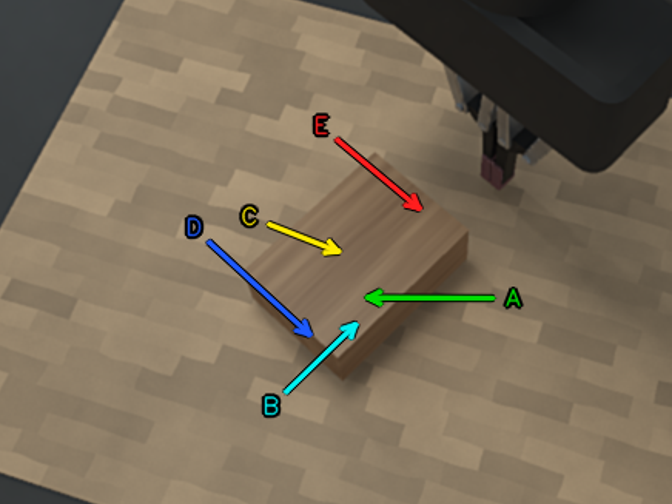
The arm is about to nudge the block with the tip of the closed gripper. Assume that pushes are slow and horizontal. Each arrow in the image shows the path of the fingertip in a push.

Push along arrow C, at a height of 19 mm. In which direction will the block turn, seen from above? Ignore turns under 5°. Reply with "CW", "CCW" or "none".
none
